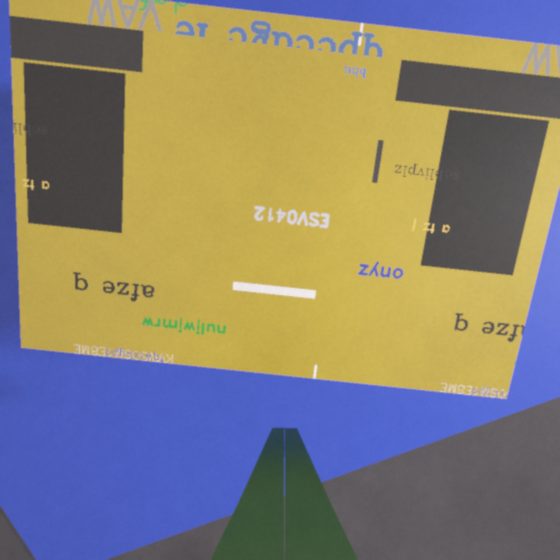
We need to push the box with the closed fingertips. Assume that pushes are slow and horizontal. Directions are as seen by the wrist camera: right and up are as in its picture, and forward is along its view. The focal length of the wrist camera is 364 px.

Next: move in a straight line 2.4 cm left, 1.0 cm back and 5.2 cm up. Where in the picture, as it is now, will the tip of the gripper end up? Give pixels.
[206, 274]

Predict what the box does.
It slides, and turns clockwise by about 15° (seen from above).

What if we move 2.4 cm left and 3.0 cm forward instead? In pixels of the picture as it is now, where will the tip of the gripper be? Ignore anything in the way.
[226, 403]

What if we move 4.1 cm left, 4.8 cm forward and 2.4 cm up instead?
[194, 337]

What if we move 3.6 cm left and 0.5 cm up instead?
[173, 418]

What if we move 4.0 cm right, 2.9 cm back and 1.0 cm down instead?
[448, 525]

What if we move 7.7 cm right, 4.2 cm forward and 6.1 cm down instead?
[456, 531]

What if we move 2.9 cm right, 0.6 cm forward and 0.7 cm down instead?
[369, 444]
